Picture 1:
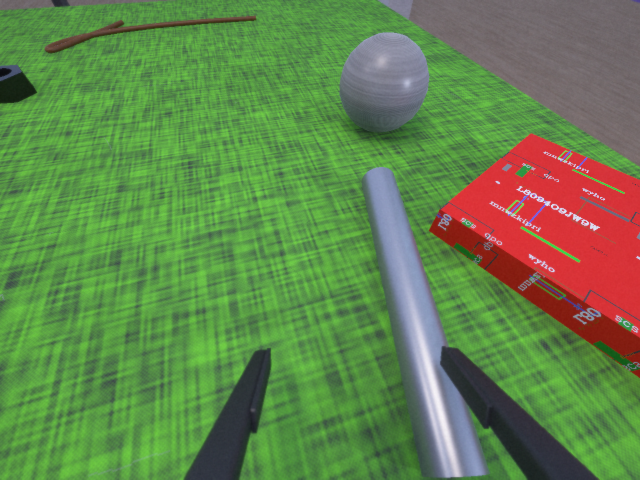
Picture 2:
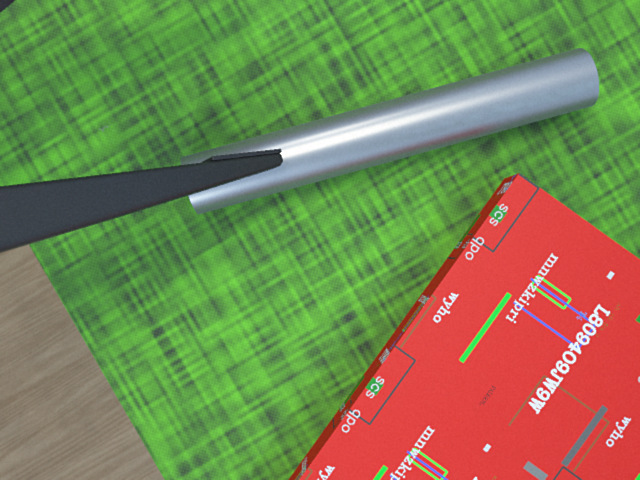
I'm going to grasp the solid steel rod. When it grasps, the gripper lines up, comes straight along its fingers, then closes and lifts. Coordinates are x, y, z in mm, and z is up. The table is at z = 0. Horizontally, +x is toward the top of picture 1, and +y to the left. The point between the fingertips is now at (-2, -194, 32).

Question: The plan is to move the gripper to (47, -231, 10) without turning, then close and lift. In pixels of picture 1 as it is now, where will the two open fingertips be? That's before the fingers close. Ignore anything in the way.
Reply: (352, 275) and (468, 275)

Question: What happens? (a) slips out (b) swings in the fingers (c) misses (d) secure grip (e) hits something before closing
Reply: d

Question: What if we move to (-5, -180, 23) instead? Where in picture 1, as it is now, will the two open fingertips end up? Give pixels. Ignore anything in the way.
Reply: (239, 371) and (401, 368)

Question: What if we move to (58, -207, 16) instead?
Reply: (310, 253) and (426, 253)

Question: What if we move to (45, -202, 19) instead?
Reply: (298, 269) and (423, 269)

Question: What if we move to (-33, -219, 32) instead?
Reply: (340, 455) and (541, 450)

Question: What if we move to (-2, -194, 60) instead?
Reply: (260, 331) and (471, 329)
